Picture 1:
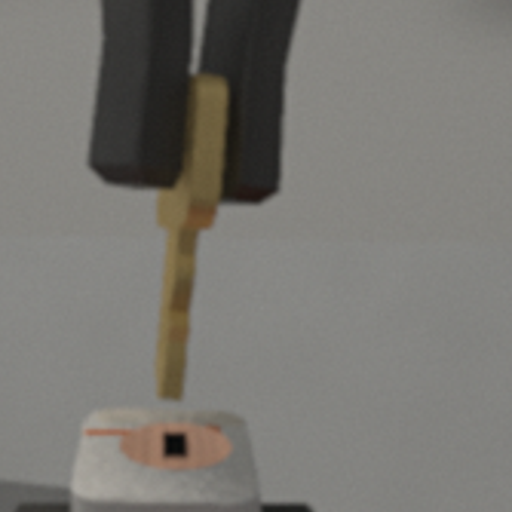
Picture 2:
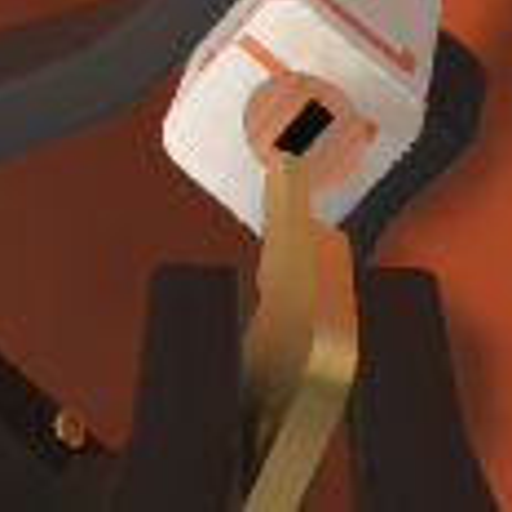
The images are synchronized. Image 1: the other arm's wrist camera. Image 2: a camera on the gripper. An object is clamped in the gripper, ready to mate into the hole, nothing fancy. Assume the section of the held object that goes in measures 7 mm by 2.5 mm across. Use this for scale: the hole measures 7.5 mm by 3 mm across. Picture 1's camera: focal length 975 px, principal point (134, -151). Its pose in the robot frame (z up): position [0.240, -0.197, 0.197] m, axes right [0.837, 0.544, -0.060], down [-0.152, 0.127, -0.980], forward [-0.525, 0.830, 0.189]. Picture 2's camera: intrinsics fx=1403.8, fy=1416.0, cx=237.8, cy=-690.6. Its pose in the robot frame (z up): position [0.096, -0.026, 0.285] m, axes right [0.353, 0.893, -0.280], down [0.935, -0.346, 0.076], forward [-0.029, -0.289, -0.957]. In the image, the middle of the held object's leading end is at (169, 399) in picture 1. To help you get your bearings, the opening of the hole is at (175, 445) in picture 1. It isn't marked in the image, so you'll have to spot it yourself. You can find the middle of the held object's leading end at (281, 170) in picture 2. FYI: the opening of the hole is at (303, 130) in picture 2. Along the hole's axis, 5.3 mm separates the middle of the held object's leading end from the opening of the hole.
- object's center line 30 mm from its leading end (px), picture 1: (191, 133)
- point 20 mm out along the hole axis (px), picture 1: (174, 262)
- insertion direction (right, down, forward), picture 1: [0.00, 0.98, -0.18]
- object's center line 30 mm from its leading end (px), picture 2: (286, 401)
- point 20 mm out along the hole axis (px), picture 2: (261, 282)
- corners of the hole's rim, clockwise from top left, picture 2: (313, 96), (336, 116), (294, 163), (271, 144)
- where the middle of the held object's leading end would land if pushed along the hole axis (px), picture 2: (291, 133)
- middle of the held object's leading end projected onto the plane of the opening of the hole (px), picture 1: (169, 449)
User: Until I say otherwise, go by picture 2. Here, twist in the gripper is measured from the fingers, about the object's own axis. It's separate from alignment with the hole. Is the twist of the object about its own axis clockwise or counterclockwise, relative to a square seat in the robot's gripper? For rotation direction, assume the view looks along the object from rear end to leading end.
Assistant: clockwise
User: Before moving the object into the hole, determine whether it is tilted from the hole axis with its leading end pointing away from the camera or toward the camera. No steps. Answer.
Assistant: away
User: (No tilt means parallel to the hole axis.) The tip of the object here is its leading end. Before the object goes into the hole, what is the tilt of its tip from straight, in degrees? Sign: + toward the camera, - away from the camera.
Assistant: -10°
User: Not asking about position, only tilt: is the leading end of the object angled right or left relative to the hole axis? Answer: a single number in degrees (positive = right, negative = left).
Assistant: -10
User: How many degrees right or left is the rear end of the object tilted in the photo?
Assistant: 10° right.
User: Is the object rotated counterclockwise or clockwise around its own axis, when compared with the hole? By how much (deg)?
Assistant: counterclockwise, 12°
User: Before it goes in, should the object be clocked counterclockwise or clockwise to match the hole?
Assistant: clockwise
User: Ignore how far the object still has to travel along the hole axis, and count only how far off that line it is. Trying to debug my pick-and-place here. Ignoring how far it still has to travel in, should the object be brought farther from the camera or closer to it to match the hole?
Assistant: Closer
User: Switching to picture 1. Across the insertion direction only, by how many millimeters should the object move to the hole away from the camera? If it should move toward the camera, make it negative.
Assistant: +1 mm
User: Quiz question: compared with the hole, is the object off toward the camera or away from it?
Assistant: Toward it
